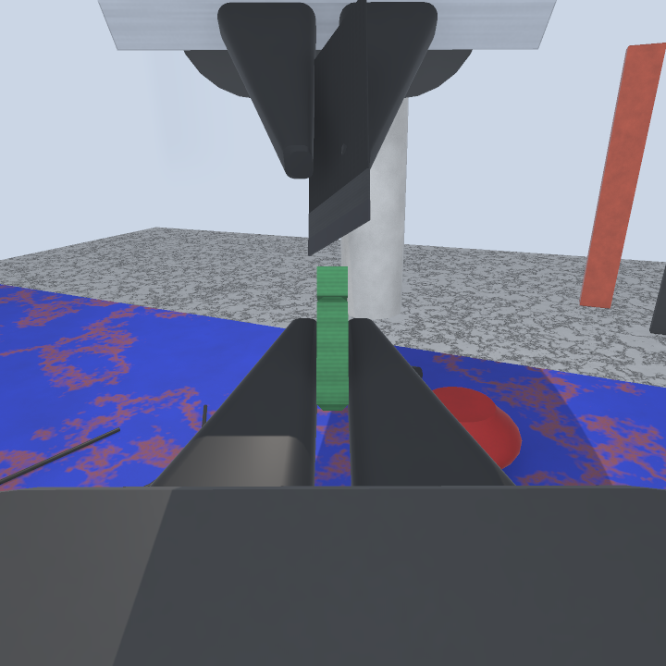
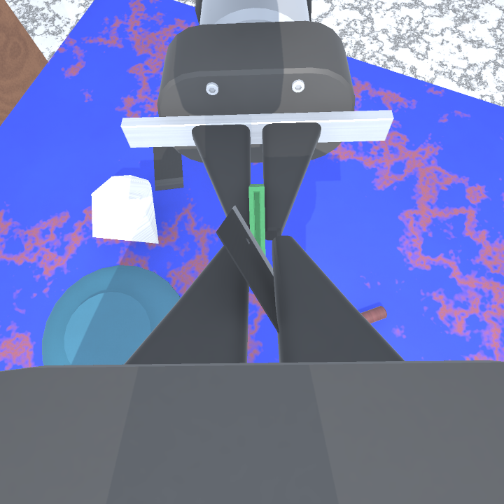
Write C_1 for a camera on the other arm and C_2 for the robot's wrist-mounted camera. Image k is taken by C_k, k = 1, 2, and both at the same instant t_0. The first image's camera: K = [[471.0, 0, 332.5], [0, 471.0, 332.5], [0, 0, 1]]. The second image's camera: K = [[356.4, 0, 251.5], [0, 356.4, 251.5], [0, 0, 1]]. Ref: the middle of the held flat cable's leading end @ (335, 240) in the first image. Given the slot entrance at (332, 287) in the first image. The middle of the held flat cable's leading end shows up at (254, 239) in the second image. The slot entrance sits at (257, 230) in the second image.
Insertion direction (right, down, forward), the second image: [0.02, -0.23, 0.97]
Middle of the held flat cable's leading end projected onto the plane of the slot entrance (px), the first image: (336, 288)
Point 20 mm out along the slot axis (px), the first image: (332, 192)
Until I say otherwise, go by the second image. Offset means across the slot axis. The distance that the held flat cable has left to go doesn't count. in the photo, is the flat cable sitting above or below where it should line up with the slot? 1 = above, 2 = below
2
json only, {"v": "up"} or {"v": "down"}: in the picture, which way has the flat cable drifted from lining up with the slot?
{"v": "down"}
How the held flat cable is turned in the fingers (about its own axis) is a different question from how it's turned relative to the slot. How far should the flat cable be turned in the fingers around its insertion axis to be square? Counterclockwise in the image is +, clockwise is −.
-29°
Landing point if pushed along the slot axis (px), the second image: (255, 234)
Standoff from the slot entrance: 1.02 cm
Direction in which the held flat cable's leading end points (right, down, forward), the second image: [0.02, -0.23, 0.97]
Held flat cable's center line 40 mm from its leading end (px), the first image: (335, 62)
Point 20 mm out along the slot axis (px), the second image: (257, 242)
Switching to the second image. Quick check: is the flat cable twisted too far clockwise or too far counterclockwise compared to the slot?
counterclockwise
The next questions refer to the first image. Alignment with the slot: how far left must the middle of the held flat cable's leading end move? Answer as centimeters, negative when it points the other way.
0.08
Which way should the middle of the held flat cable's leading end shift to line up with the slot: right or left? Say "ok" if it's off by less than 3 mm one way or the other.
ok
